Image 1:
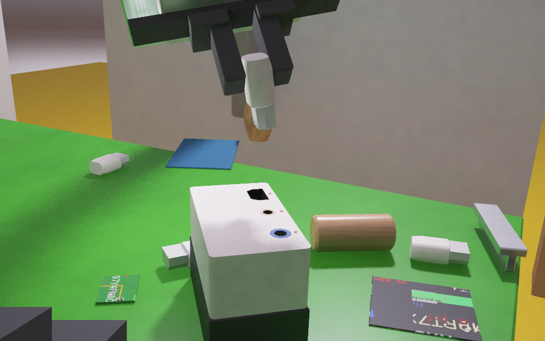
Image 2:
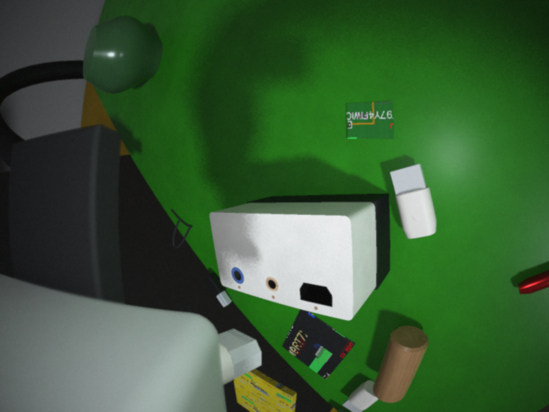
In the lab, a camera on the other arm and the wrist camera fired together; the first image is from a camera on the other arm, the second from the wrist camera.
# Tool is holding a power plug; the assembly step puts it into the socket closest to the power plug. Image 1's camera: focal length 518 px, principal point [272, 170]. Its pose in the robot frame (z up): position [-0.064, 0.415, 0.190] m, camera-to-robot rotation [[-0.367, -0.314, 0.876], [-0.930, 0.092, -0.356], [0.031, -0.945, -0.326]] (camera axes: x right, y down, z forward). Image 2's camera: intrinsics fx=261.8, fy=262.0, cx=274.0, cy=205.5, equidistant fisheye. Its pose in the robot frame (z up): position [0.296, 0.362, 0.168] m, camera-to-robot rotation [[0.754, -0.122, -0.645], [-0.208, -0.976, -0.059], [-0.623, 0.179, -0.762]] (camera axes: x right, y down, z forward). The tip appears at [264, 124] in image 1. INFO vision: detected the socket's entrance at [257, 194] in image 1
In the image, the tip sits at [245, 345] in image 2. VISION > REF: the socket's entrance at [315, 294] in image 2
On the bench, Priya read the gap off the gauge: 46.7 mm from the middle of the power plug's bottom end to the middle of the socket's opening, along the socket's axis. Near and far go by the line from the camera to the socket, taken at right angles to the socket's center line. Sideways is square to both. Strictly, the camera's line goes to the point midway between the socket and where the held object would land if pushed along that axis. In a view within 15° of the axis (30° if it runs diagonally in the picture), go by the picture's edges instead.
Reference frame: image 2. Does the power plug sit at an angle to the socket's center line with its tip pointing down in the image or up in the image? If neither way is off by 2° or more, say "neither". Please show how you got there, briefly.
Tip at [245, 345]
10 mm back along its center line: [225, 353]
If it were straight, that would be at [227, 357]
The difference has a component of 4.4 px up in the image
At about 2.61 px/mm, that's 4.4 / 2.61 = 1.7 mm
Its rear end leans asin(1.7 / 10) = 10° that way, so its tip points down in the image
Answer: down
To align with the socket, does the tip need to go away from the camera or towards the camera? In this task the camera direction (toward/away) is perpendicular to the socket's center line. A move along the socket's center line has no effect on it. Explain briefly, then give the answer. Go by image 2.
Image 2: tip at [245, 345], socket at [315, 294]
Image 1: tip at [264, 124], socket at [257, 194]
Let g be the gap along the axis, d the offset away from image 2's camera, and s the offset downward in image 2
s ≈ -1.4 mm
In image 2 it looks 34.8 mm out along the axis: 0.67 g + 0.75 d + 0.01 s = 34.8
In image 1 it looks 42.0 mm out along the axis: 0.93 g - 0.2 d + 0.31 s = 42.0
Solving: g = 46.6 mm, d = 4.7 mm
Answer: towards
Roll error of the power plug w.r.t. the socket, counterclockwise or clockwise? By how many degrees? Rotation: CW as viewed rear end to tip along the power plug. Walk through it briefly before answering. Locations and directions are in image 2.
Across its tip, its midline runs from [244, 333] to [245, 355]
Matched to the socket, that would run from [244, 333] to [245, 355]
So it's rolled about 0°
Answer: 0°
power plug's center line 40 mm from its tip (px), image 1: [255, 59]
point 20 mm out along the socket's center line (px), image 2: [292, 313]
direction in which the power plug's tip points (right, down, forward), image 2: [0.68, 0.00, 0.73]
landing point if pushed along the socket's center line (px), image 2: [308, 296]
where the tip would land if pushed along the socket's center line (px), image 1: [262, 196]
